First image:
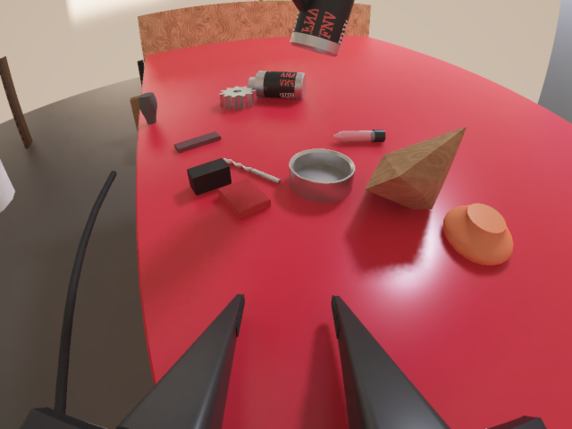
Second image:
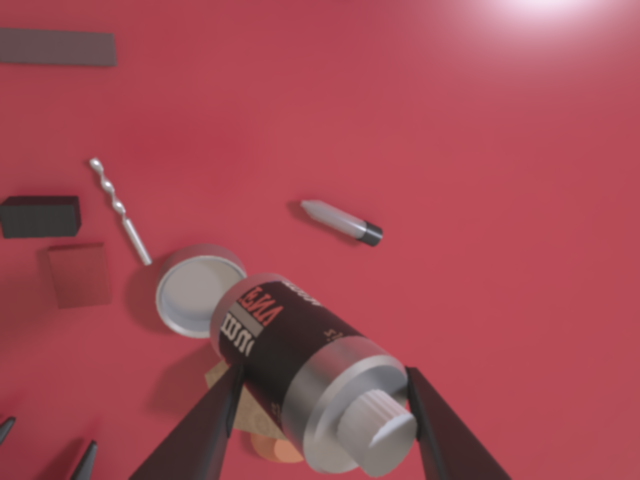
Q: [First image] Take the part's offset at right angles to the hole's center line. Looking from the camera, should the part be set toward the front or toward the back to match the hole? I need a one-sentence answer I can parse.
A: It should be set toward the front.
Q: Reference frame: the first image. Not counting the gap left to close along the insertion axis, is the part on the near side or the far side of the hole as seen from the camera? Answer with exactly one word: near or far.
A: far
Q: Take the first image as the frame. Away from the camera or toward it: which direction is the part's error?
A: Away from the camera.
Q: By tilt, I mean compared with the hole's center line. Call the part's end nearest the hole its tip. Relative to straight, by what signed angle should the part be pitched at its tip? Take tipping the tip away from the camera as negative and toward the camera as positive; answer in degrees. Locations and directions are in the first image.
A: -12.9°
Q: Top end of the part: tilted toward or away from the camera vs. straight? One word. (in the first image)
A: away
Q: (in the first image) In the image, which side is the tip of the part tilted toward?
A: Left
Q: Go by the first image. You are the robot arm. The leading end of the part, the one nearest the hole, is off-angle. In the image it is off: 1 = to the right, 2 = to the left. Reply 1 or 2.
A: 2
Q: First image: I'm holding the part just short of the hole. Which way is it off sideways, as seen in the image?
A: Left.
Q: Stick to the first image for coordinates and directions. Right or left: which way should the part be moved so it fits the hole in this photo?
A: right
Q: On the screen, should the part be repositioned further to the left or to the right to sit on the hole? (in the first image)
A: It should be repositioned further to the right.
